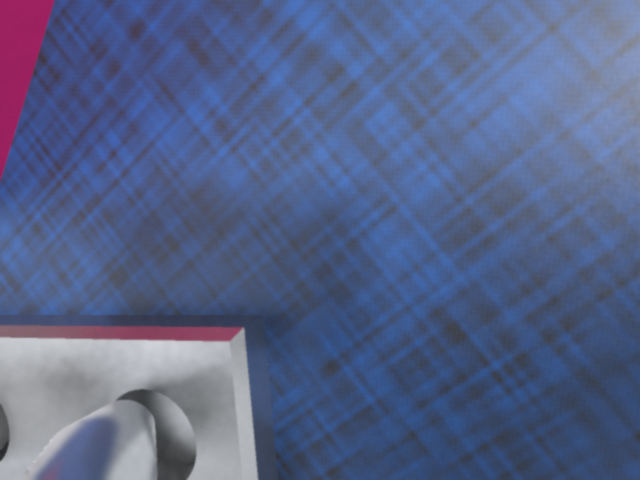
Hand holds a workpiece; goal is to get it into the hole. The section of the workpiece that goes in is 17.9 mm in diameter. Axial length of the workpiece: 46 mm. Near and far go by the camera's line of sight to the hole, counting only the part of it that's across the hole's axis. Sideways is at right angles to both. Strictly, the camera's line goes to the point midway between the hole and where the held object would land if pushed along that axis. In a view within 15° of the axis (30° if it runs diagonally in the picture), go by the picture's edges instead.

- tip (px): (128, 422)
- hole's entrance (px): (149, 440)
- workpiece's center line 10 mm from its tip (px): (103, 464)
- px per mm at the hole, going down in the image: 5.4
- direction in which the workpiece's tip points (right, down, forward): [0.02, -0.31, 0.95]
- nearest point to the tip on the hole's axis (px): (138, 449)
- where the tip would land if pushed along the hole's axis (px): (139, 414)
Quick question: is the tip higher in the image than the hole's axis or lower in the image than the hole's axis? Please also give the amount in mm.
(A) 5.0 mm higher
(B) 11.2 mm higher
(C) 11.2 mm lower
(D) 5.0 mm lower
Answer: A
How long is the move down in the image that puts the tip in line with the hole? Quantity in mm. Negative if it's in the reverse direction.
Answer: +5.0
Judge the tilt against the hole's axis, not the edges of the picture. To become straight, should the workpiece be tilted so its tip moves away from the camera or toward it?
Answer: It should be tilted so its tip moves toward the camera.
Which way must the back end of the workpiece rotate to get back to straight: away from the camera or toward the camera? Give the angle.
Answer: Away from the camera, 5°
